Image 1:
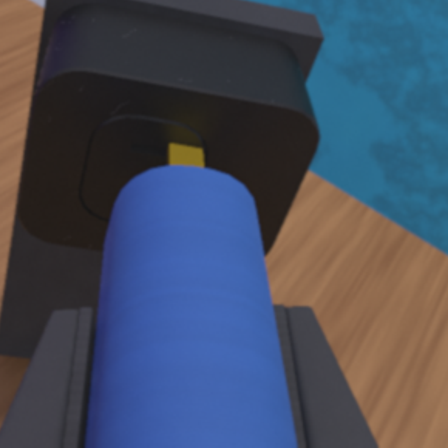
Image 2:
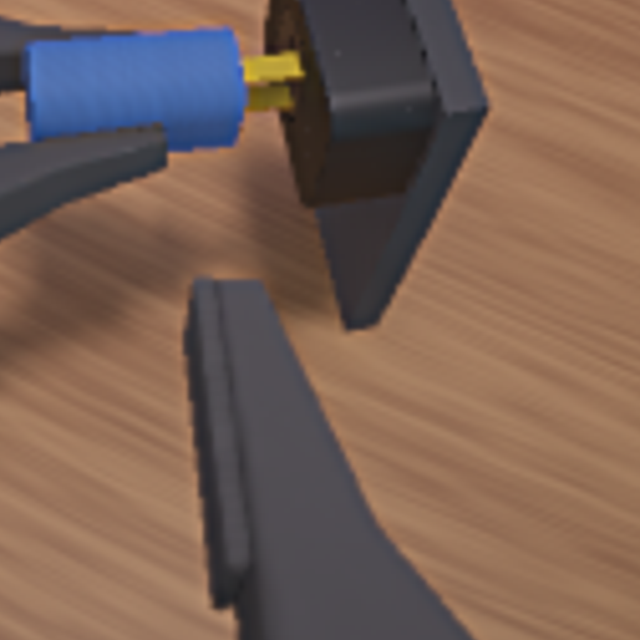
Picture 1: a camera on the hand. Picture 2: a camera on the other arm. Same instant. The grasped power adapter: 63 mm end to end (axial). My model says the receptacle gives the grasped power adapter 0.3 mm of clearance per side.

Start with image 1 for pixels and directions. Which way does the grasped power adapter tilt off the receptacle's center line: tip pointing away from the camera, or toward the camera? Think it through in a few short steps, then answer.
Tip at (176, 173)
50 mm back along its center line: (185, 425)
If it were straight, that would be at (183, 434)
The difference has a component of 8.6 px toward the camera
At about 4.16 px/mm, that's 8.6 / 4.16 = 2.1 mm
Its tail end leans asin(2.1 / 50) = 2° that way, so its tip points away from the camera
So: away
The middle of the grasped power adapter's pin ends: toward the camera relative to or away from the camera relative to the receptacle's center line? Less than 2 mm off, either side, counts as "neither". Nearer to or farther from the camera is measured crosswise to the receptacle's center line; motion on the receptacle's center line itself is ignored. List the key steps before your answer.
Image 1: tip at (176, 173), receptacle at (141, 174)
Image 2: tip at (295, 81), receptacle at (289, 63)
Let g be the gap along the axis, d the offset away from image 1's camera, and s the offset to the right in image 1
s ≈ 6.7 mm
In image 1 it looks -0.4 mm out along the axis: 0.67 g + 0.74 d - 0.03 s = -0.4
In image 2 it looks -0.8 mm out along the axis: 0.97 g + 0.16 d - 0.16 s = -0.8
Solving: g = 0.4 mm, d = -0.6 mm
So: neither
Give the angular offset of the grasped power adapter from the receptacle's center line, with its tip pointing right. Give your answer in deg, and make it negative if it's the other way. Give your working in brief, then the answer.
Tip at (176, 173)
50 mm back along its center line: (185, 425)
If it were straight, that would be at (183, 434)
The difference has a component of 1.7 px right
At about 7.73 px/mm, that's 1.7 / 7.73 = 0.2 mm
Its tail end leans asin(0.2 / 50) = 0° that way
So: 0
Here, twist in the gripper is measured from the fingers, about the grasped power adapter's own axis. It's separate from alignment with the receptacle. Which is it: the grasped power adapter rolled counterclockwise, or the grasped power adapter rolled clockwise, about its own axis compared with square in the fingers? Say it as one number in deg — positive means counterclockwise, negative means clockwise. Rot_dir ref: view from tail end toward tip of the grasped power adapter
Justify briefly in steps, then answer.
Across its tip, its midline runs from (161, 170) to (192, 176)
Square in the fingers, that would run from (160, 174) to (193, 173)
So it's rolled about 14° clockwise
So: -14
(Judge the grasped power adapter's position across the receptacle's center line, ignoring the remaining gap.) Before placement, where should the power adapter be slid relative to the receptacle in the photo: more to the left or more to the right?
It should be slid more to the left.
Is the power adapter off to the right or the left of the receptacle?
It's off to the right.
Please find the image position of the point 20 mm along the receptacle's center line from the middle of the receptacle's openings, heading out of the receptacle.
(138, 255)
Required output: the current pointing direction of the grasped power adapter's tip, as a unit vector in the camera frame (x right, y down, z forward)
[-0.03, -0.52, 0.85]
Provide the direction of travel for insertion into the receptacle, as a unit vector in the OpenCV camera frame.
[-0.03, -0.55, 0.83]
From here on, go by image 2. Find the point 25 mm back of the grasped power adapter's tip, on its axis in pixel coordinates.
(191, 91)
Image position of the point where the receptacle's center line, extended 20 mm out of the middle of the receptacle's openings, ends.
(208, 73)
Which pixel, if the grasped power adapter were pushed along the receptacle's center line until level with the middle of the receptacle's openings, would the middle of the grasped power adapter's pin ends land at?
(296, 80)
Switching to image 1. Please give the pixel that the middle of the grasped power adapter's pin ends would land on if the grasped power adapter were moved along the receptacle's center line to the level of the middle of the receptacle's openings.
(176, 172)
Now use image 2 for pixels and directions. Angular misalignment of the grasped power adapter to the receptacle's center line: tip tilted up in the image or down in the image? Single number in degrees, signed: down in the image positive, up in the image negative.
1
